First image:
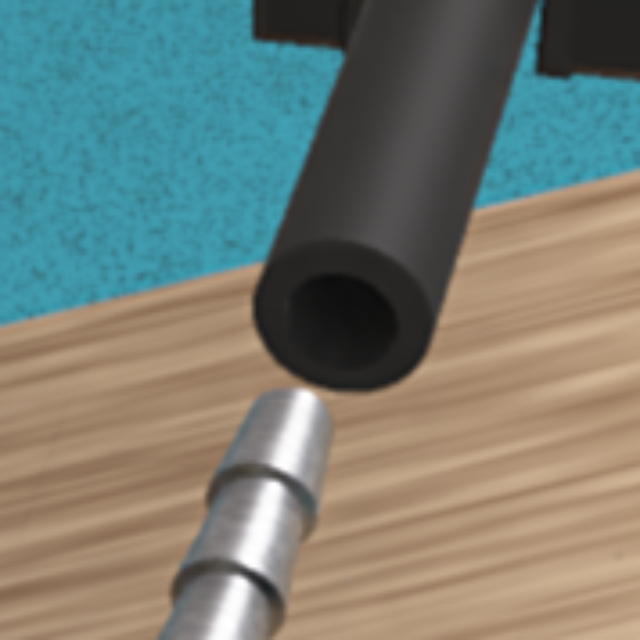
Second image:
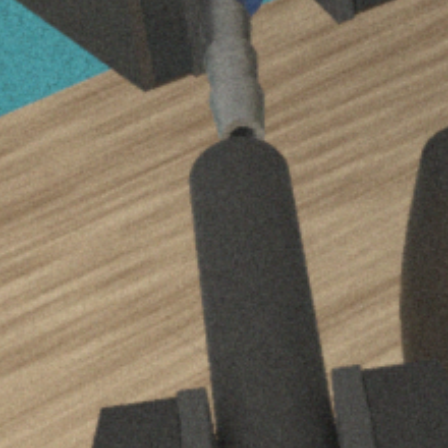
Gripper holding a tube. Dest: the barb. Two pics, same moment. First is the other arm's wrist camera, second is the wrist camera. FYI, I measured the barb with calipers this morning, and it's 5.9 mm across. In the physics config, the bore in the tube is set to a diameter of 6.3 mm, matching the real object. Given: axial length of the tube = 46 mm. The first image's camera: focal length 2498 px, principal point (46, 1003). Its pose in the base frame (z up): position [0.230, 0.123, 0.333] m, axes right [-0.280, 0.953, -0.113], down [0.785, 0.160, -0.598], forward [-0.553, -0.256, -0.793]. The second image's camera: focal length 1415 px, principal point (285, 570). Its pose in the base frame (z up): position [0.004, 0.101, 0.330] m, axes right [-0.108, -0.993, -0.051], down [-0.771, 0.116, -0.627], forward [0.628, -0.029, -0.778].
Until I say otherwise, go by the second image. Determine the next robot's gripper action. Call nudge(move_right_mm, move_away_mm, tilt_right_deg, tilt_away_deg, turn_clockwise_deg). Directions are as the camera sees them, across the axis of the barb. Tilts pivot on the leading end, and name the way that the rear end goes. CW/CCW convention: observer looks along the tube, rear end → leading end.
nudge(0.9, 0.9, 0, 0, 0)

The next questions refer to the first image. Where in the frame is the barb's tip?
(291, 423)

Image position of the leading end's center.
(340, 322)

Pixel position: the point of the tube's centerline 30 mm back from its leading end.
(446, 20)

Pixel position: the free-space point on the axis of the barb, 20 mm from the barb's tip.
(370, 201)

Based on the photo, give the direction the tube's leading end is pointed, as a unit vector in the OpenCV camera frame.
[-0.28, 0.77, -0.57]

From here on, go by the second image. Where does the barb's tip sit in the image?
(242, 138)

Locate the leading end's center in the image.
(239, 178)

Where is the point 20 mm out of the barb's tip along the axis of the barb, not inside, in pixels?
(262, 265)

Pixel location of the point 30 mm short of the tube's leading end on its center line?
(270, 393)

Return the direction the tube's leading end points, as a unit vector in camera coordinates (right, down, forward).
[-0.11, -0.79, 0.61]

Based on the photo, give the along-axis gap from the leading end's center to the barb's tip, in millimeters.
7.7 mm

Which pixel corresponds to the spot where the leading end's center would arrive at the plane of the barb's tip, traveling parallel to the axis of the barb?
(232, 132)

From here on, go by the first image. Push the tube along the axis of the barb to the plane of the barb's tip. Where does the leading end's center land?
(309, 412)

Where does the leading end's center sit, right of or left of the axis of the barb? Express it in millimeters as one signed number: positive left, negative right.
-0.7

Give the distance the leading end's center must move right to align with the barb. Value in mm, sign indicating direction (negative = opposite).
-0.7

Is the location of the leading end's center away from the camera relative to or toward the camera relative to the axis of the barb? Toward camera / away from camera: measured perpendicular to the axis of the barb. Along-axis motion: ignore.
Toward

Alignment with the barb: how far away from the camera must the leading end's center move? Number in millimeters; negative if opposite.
1.1
